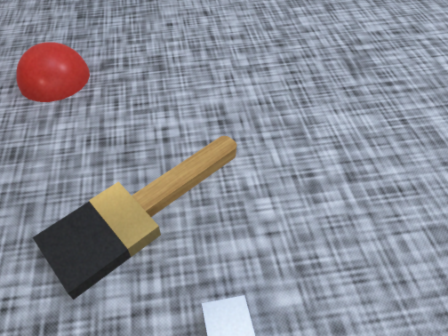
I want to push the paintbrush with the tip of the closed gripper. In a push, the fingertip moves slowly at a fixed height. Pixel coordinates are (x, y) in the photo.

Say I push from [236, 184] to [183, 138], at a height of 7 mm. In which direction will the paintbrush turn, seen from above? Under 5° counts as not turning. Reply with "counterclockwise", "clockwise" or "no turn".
counterclockwise
